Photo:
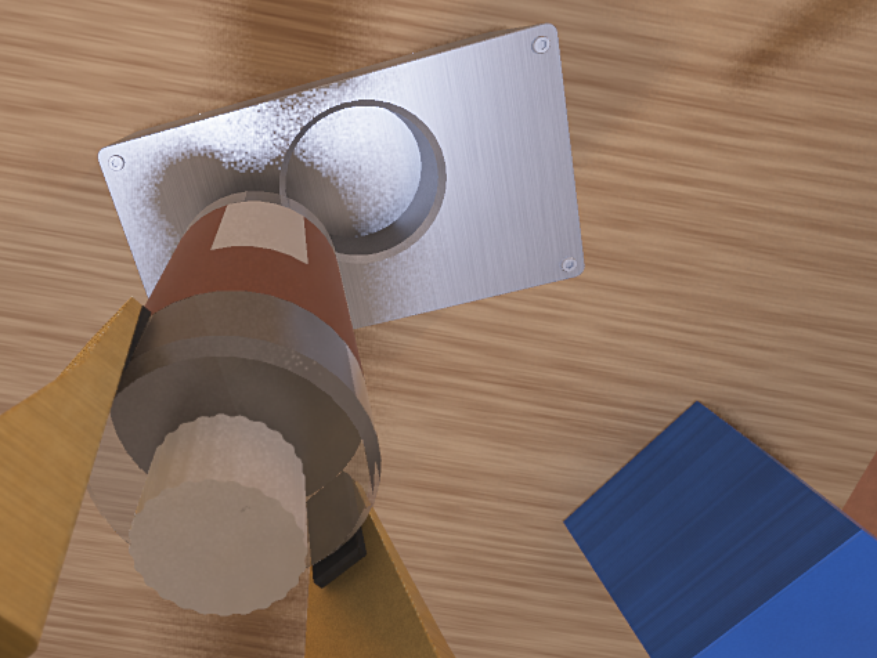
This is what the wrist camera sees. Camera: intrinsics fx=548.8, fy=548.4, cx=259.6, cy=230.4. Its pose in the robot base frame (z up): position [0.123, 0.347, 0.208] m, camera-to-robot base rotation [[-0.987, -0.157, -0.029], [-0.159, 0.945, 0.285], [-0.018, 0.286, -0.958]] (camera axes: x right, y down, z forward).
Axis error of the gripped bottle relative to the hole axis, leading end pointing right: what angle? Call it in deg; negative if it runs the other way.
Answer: 2
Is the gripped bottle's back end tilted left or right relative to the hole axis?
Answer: left
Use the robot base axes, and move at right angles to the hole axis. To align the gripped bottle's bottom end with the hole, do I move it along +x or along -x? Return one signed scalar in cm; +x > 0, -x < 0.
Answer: -2.85
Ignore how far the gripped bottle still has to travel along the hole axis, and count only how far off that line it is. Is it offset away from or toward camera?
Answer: Away
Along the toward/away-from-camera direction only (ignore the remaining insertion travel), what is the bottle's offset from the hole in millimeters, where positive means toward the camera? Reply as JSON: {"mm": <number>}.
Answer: {"mm": -10.2}
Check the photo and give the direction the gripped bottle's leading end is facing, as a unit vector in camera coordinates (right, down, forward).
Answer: [0.05, -0.32, 0.95]
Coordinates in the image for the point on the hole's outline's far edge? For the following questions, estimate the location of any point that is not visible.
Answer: [378, 254]
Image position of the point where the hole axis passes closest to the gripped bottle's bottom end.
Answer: [373, 199]
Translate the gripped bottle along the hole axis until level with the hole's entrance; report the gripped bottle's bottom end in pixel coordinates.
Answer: [258, 245]
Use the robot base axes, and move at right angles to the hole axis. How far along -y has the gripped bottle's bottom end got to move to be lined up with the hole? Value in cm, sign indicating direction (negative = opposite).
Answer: 2.44
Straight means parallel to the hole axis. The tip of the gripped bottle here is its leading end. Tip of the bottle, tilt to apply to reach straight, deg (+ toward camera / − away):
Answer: -2°
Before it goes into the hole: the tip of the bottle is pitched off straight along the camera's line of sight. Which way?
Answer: Toward the lens
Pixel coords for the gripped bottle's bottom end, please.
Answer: [256, 265]
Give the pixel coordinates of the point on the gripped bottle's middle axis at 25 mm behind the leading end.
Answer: [251, 305]
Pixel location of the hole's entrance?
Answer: [362, 185]
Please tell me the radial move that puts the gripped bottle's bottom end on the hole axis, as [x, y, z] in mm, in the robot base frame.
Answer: [-28.5, -24.4, 0.0]
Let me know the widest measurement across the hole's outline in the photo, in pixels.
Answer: 157 px
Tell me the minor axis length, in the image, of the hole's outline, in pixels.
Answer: 148 px
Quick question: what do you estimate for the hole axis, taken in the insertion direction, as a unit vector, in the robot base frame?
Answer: [0.00, 0.00, -1.00]
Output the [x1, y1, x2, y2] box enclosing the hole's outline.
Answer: [286, 107, 439, 256]
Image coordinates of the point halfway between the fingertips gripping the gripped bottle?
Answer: [233, 411]
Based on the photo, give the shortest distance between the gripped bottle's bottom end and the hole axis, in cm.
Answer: 3.75 cm
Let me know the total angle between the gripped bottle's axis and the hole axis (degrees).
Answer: 3 degrees
